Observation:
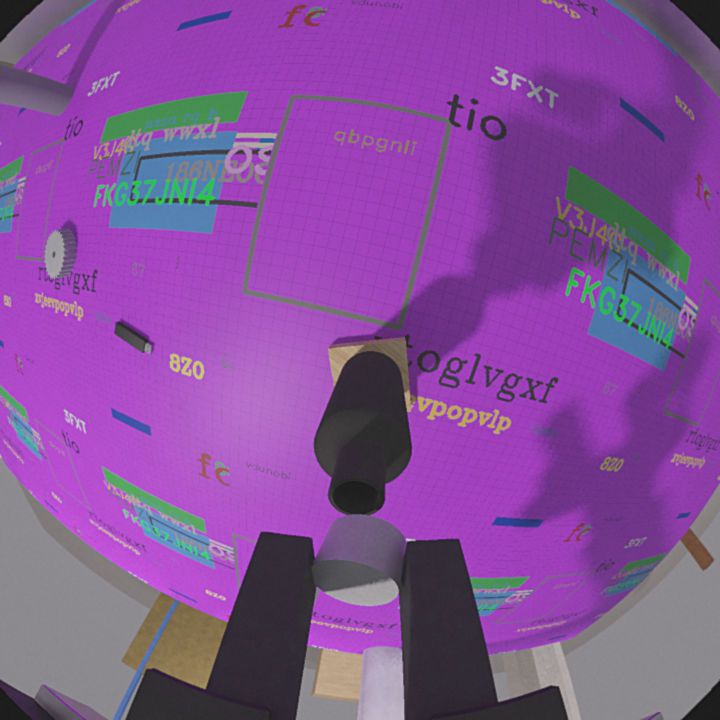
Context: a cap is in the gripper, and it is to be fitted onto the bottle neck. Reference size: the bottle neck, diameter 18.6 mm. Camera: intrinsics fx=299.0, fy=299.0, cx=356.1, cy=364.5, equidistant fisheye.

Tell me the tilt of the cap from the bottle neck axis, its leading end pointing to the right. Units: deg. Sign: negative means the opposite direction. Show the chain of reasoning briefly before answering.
Leading end at (366, 540)
10 mm back along its center line: (358, 567)
If it were straight, that would be at (364, 568)
The difference has a component of 5.9 px to the left
At about 3.79 px/mm, that's 5.9 / 3.79 = 1.6 mm
Its tail end leans asin(1.6 / 10) = 9° that way, so its leading end points to the right
Answer: 9
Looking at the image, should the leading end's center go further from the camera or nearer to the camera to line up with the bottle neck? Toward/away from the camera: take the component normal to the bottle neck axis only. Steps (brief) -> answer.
Leading end at (366, 540), bottle neck at (356, 498)
Gap along the axis ≈ 14.8 mm
Pushed straight on, it lands at (369, 506)
Its miss has a component of 6.2 px further from the camera
Scale that way ≈ 2.13 px/mm
Offset = 6.2 / 2.13 = 2.9 mm
Answer: nearer
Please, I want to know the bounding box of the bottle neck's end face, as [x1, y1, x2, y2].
[327, 477, 385, 517]
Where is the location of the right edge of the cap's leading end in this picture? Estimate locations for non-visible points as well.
(406, 547)
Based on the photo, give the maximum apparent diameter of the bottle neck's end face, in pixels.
58 px
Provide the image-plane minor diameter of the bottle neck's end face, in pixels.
40 px
